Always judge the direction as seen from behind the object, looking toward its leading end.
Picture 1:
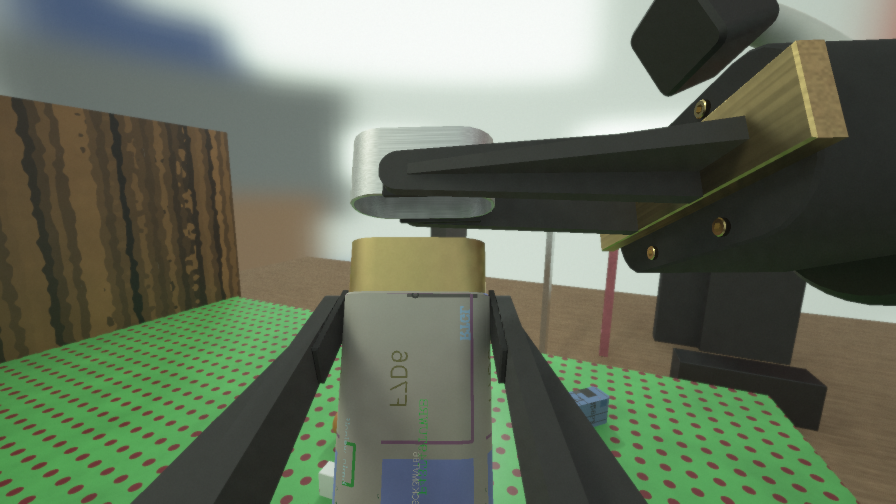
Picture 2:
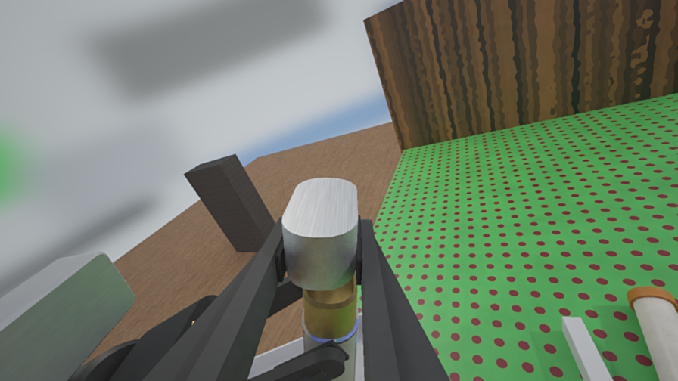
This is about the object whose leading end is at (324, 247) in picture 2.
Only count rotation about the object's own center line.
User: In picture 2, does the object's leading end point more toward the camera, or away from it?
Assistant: away

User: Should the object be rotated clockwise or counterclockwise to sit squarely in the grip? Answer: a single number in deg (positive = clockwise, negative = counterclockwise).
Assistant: 0
